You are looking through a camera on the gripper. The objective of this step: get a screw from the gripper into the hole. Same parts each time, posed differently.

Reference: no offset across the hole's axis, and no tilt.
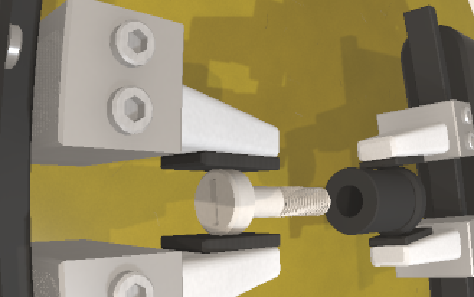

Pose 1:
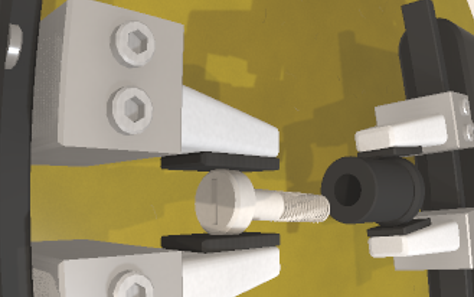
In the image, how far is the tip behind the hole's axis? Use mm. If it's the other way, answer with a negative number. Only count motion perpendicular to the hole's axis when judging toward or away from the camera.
0.1
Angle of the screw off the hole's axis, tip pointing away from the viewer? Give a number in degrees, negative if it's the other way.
0
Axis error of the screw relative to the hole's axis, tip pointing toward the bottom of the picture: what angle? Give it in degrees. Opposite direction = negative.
3
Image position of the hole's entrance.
(347, 190)
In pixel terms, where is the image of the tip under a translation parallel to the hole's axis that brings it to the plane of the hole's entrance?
(347, 207)
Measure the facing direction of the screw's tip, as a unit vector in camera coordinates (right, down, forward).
[0.65, 0.06, 0.76]

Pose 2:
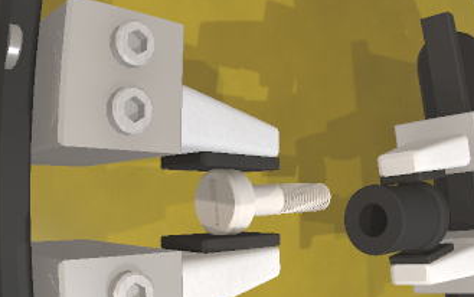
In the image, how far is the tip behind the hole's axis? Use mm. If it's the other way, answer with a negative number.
6.9
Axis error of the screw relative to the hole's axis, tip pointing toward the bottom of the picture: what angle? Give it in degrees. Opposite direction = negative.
-2
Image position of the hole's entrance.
(372, 220)
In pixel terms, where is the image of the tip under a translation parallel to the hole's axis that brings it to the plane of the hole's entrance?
(346, 196)
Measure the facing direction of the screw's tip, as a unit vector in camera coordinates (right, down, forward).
[0.65, -0.03, 0.76]

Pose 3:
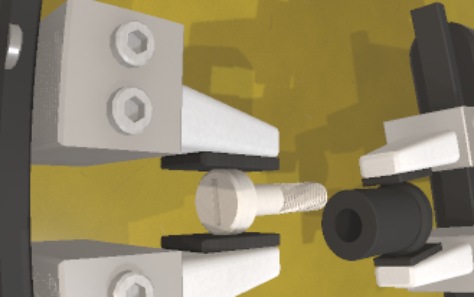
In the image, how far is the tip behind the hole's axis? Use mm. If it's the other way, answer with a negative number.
3.2
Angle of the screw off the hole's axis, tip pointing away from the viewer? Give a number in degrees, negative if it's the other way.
6
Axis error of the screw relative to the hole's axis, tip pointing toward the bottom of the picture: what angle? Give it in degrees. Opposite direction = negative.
0
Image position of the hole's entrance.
(348, 225)
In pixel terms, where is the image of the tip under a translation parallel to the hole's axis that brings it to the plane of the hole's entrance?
(333, 195)
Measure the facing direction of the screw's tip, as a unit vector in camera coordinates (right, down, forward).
[0.62, -0.03, 0.79]
